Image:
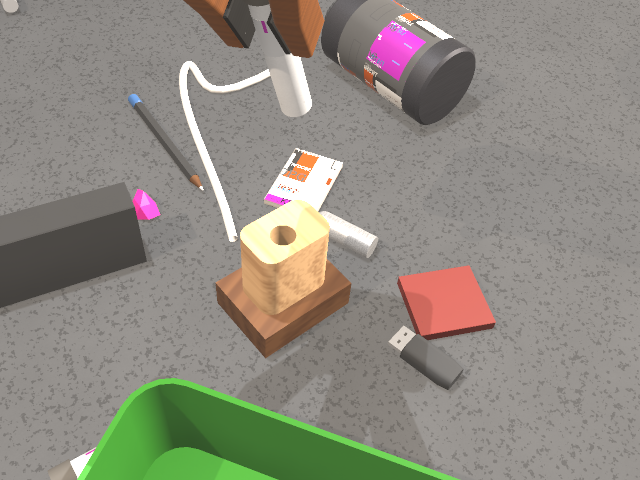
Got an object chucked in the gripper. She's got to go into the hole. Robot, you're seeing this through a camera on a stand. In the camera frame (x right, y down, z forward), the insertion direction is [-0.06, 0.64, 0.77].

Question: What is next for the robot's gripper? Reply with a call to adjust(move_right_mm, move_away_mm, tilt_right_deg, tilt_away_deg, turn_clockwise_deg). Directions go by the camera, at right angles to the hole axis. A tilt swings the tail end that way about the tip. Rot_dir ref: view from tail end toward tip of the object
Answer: adjust(-4.3, 2.8, 13, 7, 0)
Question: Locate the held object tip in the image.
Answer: (297, 106)
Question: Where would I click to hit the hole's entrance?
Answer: (283, 235)
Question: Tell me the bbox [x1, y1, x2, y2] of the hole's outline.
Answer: [269, 225, 296, 245]
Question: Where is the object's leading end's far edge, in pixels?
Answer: (296, 96)
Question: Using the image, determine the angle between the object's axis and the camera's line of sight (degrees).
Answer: 46°
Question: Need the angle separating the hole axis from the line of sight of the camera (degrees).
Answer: 40°
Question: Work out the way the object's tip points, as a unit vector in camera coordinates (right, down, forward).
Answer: [0.18, 0.54, 0.82]
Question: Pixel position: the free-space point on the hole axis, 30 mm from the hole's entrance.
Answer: (284, 193)
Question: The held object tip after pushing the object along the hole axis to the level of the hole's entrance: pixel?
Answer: (291, 239)
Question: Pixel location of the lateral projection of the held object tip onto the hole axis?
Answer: (286, 102)
